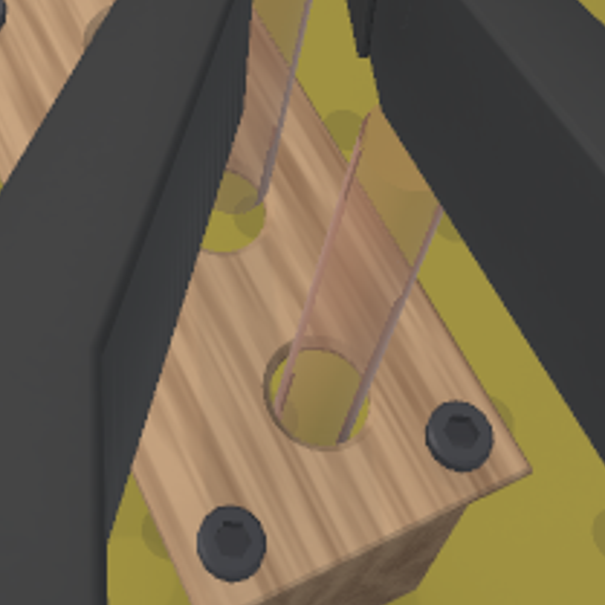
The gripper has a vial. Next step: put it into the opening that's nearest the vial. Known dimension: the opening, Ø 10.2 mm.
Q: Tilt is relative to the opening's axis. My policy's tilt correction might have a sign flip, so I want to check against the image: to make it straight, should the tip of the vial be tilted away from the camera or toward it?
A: The tip should be tilted toward the camera.
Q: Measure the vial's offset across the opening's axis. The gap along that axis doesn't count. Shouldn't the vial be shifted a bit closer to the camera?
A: Yes
